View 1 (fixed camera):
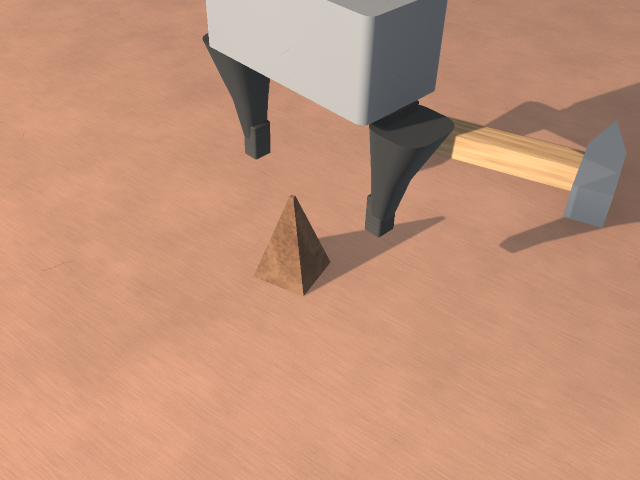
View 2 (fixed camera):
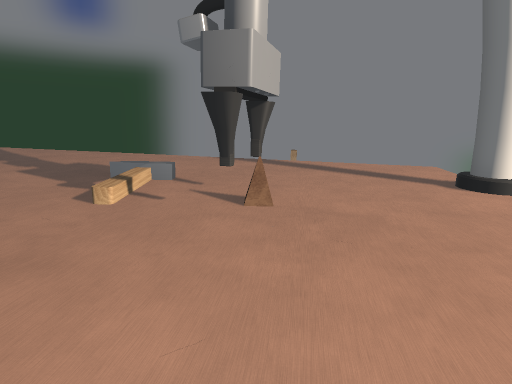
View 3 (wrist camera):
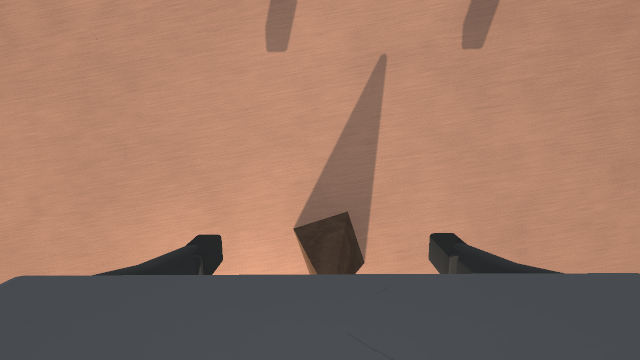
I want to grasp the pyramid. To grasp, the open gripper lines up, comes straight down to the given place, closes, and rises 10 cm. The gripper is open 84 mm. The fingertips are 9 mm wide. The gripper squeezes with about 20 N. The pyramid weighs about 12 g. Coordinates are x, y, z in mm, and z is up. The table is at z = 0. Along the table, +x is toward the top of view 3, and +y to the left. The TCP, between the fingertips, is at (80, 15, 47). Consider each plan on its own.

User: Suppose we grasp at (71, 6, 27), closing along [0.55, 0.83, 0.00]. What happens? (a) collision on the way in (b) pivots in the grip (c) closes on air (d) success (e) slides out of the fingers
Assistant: e

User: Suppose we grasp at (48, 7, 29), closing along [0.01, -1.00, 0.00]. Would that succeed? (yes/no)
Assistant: no

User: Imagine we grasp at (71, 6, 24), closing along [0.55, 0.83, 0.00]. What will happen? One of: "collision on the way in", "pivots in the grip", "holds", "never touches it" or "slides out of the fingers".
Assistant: slides out of the fingers

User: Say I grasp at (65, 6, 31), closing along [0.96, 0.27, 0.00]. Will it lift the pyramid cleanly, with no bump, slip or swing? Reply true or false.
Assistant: true

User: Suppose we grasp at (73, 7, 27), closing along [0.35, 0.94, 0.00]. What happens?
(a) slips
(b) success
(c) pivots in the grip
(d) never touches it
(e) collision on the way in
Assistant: a

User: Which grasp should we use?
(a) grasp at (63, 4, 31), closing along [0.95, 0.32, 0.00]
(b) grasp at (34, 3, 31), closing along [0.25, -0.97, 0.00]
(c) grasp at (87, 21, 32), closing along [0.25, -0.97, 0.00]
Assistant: (a)
